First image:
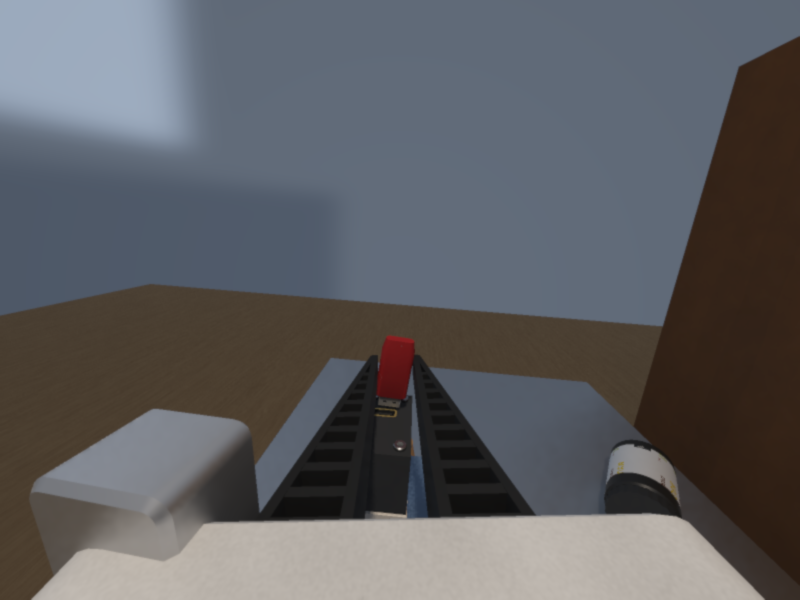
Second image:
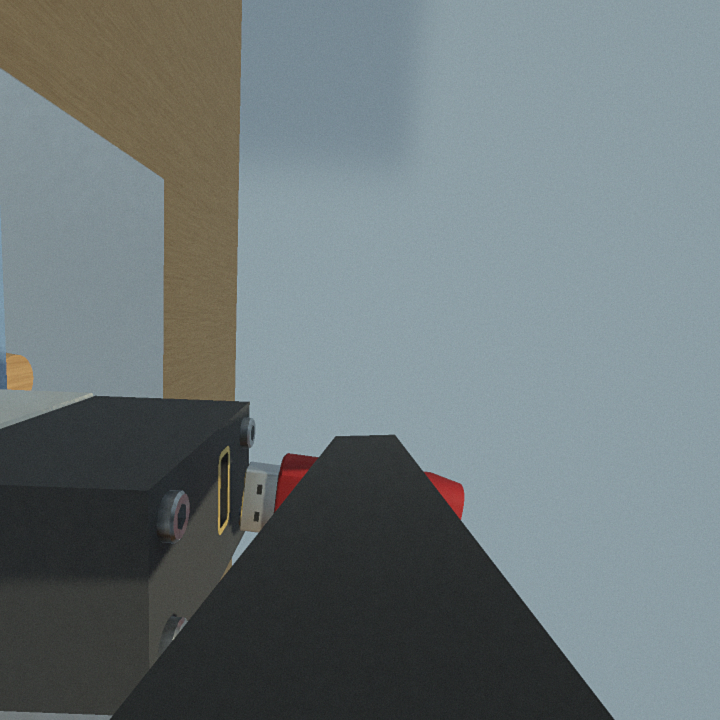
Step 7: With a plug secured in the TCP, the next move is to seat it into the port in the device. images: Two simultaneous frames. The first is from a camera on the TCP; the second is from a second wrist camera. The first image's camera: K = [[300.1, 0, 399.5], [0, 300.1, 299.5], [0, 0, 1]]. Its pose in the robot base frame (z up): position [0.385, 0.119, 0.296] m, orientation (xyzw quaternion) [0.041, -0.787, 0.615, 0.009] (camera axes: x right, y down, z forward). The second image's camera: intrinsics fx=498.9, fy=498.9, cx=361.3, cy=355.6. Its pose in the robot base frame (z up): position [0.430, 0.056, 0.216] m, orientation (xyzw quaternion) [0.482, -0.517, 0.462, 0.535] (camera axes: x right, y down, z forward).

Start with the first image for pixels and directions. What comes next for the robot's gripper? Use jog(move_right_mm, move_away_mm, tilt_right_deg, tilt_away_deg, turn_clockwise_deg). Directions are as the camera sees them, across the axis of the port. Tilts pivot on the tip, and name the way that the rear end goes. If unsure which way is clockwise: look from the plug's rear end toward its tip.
jog(-2.8, -3.8, -6, 0, 4)
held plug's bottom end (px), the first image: [388, 404]
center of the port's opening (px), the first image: [383, 412]
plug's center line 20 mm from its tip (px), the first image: [394, 373]
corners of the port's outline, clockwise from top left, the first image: [372, 408], [395, 410], [394, 416], [371, 414]
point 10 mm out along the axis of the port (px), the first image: [384, 396]
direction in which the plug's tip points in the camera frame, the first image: [-0.16, 0.96, 0.24]
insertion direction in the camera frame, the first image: [-0.06, 0.97, 0.24]
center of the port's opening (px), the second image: [223, 489]
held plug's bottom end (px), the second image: [244, 495]
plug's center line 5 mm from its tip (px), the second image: [270, 498]
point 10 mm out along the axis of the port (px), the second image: [278, 491]
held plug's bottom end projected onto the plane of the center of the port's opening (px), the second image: [229, 494]
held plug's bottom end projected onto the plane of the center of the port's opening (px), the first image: [388, 408]
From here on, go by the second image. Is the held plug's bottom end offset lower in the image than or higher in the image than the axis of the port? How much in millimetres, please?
lower, 0.9 mm
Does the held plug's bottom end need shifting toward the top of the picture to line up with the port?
yes
